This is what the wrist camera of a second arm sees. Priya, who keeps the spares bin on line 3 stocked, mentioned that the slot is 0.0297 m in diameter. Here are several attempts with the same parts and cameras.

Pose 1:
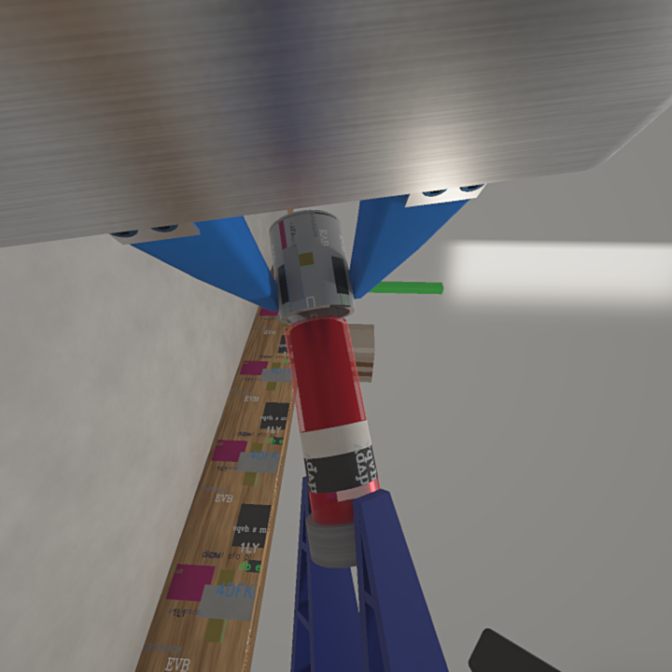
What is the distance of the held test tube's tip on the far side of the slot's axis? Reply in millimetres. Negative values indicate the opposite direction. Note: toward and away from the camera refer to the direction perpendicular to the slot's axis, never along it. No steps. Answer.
-2
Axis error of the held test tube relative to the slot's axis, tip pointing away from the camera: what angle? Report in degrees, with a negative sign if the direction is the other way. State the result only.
4.4
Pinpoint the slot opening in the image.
(318, 316)

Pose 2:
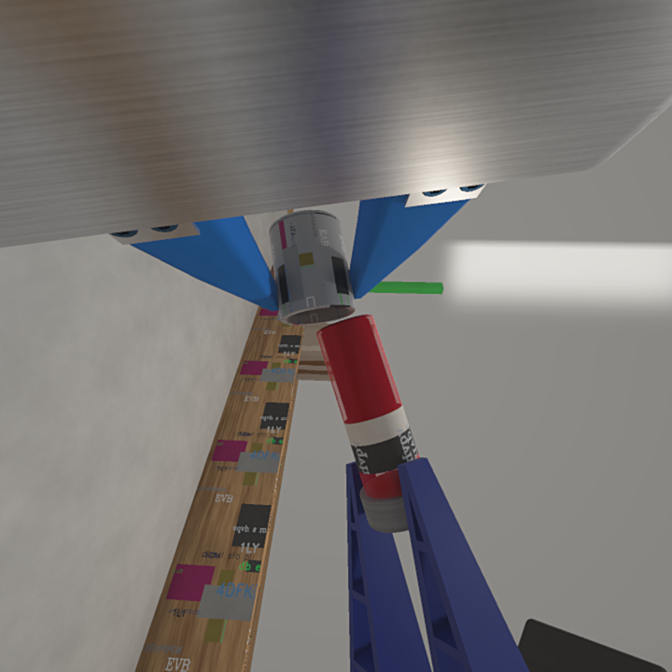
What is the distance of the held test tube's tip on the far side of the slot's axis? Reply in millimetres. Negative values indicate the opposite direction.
7
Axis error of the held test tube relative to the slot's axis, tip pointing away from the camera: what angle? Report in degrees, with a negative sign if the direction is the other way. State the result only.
-3.5
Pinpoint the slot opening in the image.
(318, 316)

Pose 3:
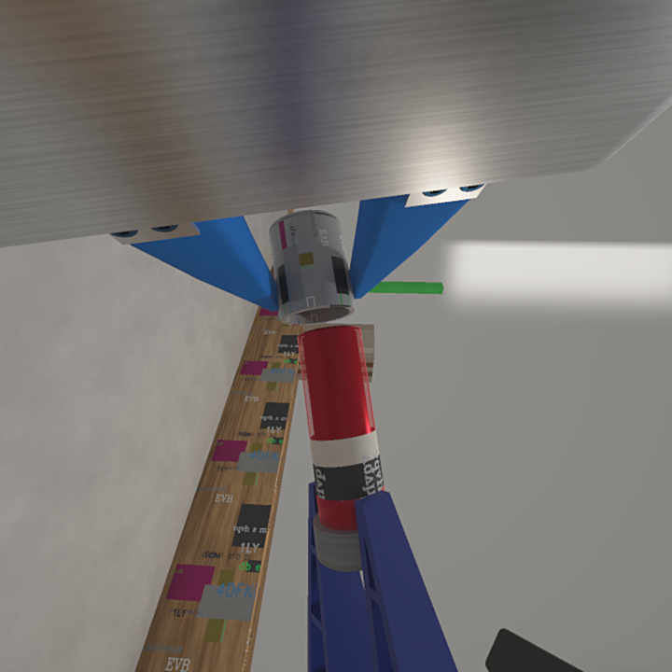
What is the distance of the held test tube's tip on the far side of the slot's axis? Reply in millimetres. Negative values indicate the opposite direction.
-3
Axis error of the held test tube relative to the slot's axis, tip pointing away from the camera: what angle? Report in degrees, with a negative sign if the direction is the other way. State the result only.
-1.3
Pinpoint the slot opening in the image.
(318, 316)

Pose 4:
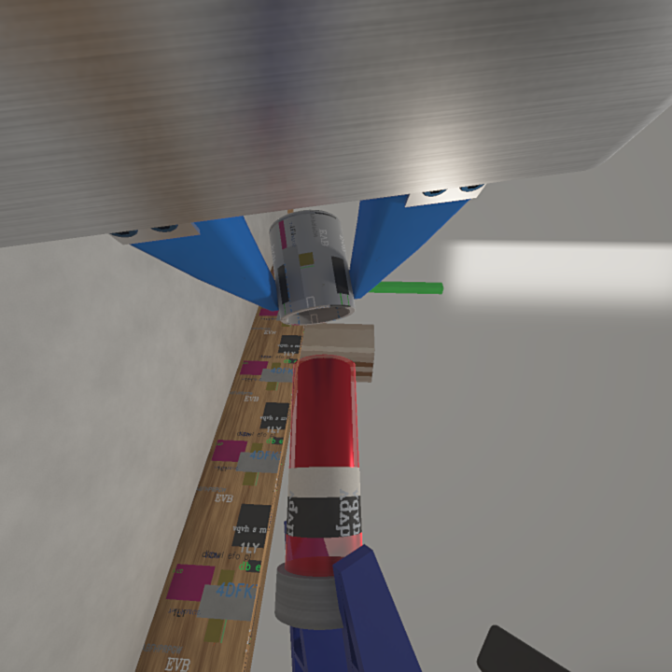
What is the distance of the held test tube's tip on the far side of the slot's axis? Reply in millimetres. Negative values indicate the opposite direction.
4
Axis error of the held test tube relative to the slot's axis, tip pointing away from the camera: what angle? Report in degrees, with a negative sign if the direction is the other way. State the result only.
15.0
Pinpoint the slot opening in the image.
(318, 316)

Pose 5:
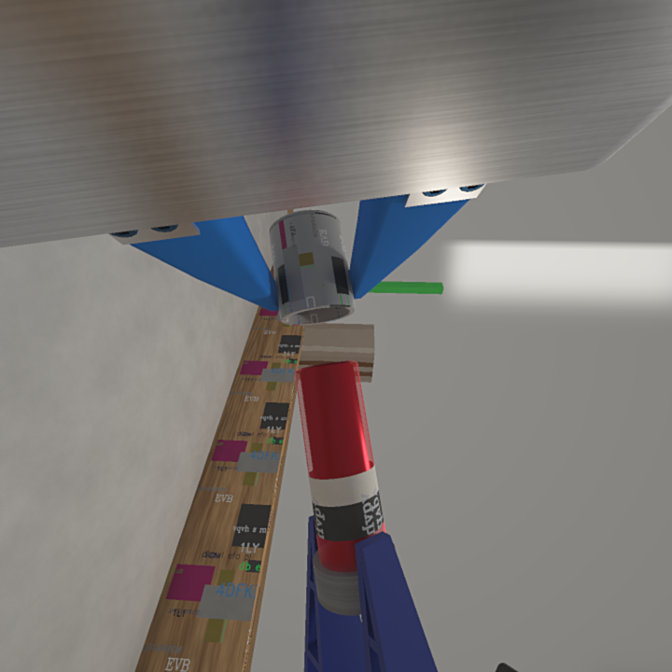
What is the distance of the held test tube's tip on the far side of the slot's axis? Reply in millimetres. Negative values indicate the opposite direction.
0
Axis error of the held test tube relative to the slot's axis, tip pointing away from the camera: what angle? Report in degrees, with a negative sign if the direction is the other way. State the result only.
0.0
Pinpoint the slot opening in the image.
(318, 316)

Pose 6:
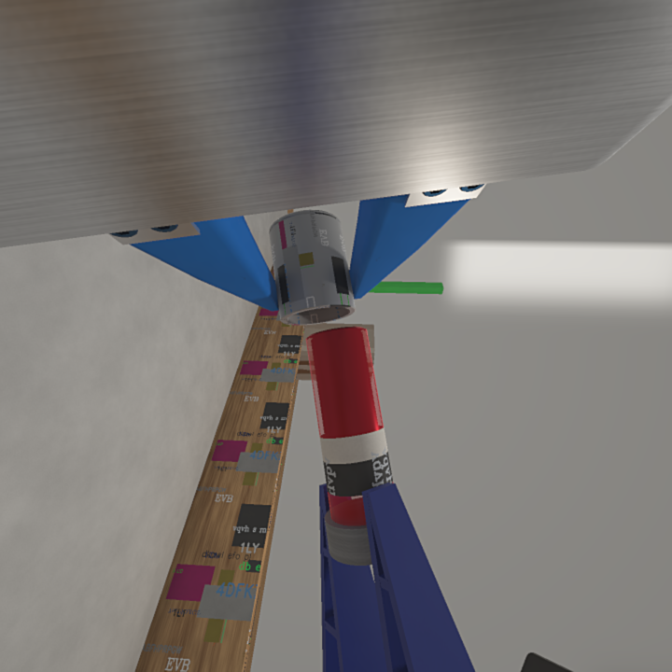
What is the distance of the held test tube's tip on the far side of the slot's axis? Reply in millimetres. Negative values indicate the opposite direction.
2
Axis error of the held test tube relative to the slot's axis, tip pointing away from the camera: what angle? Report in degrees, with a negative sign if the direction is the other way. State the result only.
0.0
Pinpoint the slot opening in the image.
(318, 316)

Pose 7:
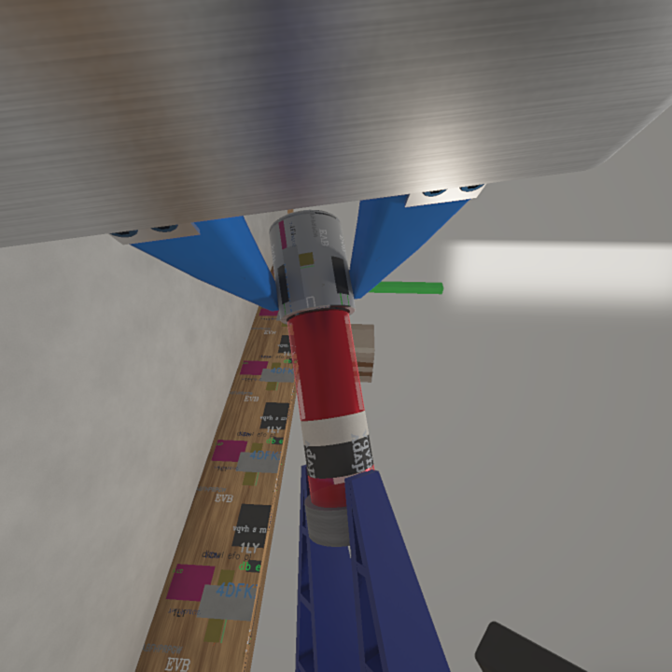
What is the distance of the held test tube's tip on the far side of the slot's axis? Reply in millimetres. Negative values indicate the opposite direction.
0
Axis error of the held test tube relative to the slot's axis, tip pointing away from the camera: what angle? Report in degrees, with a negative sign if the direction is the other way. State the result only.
0.0
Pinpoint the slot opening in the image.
(318, 316)

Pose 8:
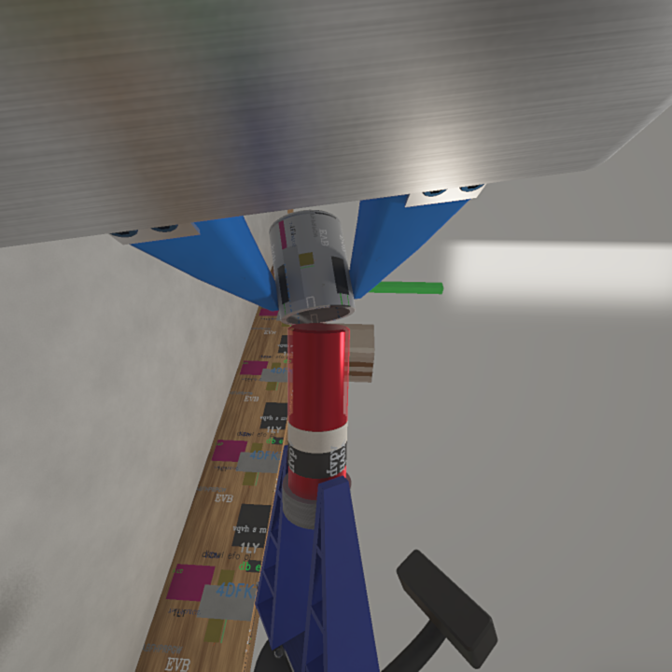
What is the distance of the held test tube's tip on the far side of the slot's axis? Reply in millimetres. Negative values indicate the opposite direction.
0
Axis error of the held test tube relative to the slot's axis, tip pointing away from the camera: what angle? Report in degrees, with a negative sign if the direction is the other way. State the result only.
-18.8
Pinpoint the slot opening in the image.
(318, 316)
